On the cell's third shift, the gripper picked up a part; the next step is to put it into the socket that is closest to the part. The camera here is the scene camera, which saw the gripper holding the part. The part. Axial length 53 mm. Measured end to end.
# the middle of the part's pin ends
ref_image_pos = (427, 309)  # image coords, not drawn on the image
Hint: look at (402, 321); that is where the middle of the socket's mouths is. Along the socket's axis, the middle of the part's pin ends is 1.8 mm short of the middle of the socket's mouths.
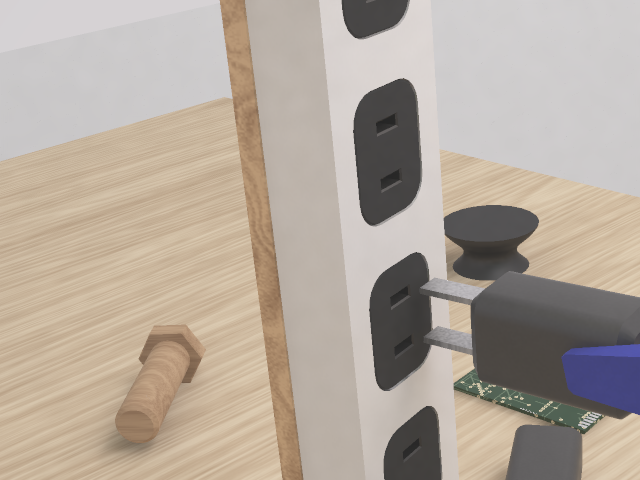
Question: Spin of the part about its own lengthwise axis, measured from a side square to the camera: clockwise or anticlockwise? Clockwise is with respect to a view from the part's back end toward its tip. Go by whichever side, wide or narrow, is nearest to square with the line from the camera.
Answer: anticlockwise
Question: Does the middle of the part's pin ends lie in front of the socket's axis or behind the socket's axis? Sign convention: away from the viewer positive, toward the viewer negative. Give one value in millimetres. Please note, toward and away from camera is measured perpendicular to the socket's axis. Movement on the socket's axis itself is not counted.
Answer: 7
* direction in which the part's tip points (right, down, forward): [-0.78, -0.16, 0.60]
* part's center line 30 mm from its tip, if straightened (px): (543, 337)
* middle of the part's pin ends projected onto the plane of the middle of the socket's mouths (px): (421, 308)
